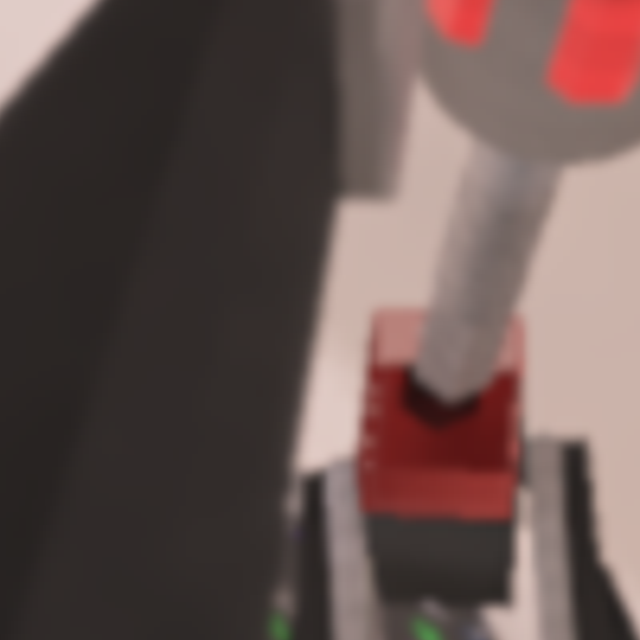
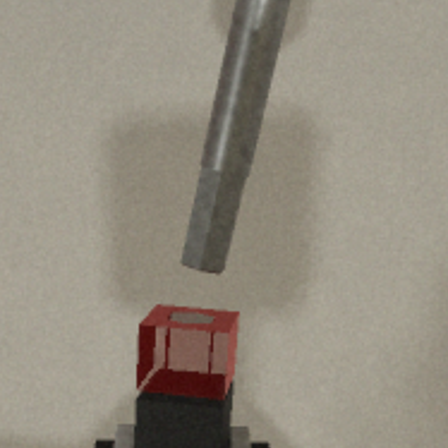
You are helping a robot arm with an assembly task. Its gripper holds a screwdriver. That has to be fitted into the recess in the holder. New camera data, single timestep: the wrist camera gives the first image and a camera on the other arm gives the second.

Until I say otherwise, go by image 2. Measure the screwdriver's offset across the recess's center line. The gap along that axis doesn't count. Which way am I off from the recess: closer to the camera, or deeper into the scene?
Closer to the camera.

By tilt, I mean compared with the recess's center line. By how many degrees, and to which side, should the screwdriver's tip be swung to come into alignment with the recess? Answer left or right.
9 degrees, right

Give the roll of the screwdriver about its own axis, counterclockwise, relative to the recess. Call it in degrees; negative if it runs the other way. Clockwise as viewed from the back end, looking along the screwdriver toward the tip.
0

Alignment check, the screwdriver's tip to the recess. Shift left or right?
Left

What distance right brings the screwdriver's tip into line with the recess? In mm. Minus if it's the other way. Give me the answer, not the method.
-1
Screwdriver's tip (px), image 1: (453, 361)
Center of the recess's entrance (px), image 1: (440, 388)
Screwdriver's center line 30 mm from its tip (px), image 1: (534, 100)
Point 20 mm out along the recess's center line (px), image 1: (430, 235)
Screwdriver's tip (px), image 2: (202, 268)
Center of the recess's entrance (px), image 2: (191, 318)
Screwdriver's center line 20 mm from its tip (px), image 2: (248, 65)
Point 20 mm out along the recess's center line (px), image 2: (202, 120)
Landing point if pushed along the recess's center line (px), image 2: (199, 320)
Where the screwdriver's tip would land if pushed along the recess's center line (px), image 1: (455, 400)

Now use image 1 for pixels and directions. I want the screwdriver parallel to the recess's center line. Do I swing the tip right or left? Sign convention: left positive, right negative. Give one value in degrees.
-9

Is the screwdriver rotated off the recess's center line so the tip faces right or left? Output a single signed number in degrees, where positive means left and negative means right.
9
